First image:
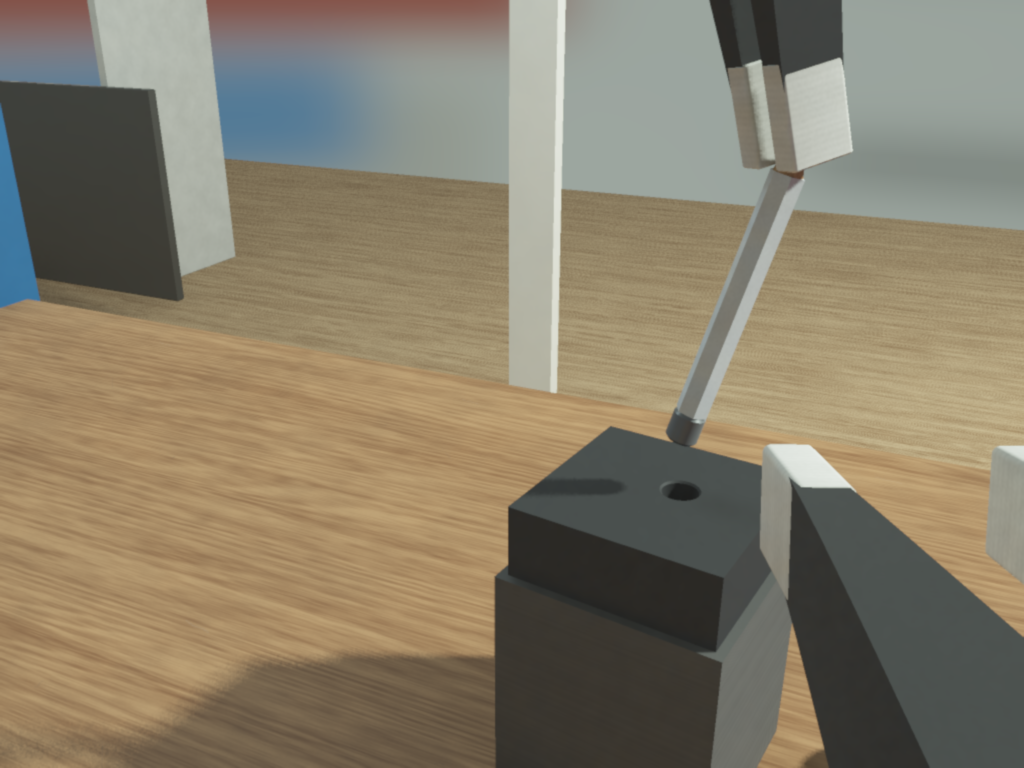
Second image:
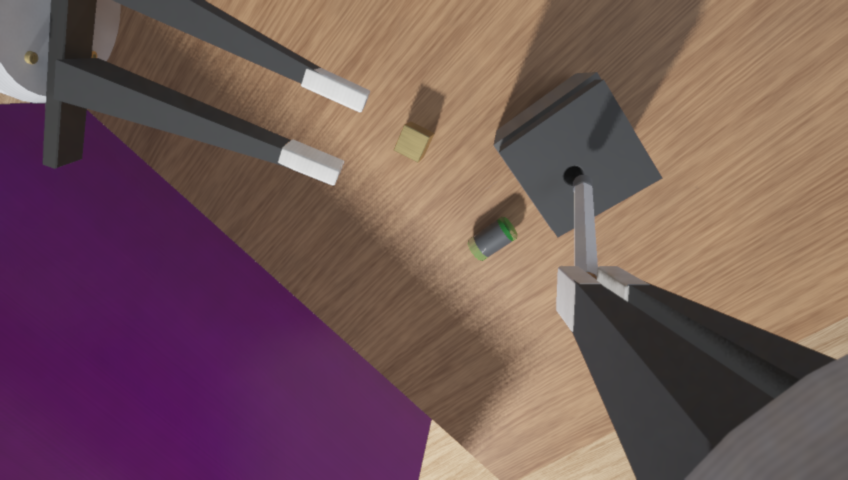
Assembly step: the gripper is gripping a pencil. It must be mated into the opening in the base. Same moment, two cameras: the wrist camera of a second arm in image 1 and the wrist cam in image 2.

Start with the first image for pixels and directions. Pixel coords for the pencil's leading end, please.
(680, 439)
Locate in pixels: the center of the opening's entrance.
(680, 490)
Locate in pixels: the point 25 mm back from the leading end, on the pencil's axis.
(709, 368)
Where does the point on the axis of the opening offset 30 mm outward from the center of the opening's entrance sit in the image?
(687, 403)
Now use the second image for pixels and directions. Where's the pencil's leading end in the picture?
(582, 182)
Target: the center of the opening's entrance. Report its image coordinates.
(573, 175)
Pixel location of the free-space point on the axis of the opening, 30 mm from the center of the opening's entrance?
(582, 187)
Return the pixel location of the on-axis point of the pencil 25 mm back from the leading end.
(583, 204)
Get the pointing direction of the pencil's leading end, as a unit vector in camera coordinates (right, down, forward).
[0.29, -0.58, 0.76]
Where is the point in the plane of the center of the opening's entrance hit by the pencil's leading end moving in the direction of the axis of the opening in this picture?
(578, 175)
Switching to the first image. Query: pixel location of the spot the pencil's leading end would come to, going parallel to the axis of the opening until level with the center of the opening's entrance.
(676, 486)
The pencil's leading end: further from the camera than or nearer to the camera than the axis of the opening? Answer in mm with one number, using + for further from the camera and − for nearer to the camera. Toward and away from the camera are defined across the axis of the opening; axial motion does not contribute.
2
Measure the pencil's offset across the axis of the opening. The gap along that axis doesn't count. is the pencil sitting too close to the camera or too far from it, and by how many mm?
too far from the camera, 2 mm
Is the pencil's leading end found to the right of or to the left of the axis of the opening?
Left
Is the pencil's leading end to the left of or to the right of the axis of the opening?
Left
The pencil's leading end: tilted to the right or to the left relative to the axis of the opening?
Left
